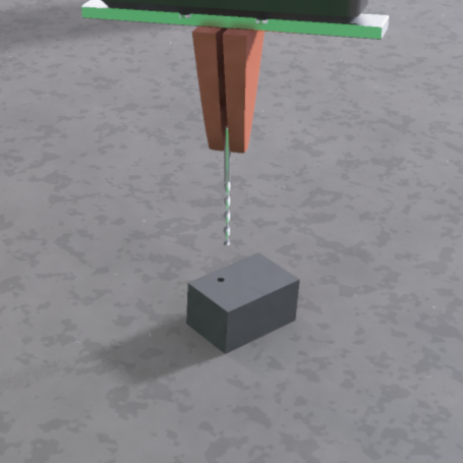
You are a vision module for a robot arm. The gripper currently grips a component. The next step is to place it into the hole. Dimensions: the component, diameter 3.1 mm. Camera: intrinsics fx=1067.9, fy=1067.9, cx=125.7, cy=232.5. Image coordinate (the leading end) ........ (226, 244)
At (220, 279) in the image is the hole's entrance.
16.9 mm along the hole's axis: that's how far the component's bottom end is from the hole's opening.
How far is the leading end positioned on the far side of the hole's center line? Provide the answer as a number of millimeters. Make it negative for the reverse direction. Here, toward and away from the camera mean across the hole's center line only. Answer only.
6

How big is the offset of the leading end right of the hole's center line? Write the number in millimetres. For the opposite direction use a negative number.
2

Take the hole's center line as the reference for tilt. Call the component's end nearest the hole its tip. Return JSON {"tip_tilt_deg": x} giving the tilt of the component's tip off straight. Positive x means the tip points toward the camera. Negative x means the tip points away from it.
{"tip_tilt_deg": 5}
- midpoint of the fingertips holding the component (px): (228, 150)
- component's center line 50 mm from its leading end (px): (227, 147)
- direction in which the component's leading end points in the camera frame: [0.03, 0.89, 0.45]
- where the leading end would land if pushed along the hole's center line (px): (224, 273)
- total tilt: 6°
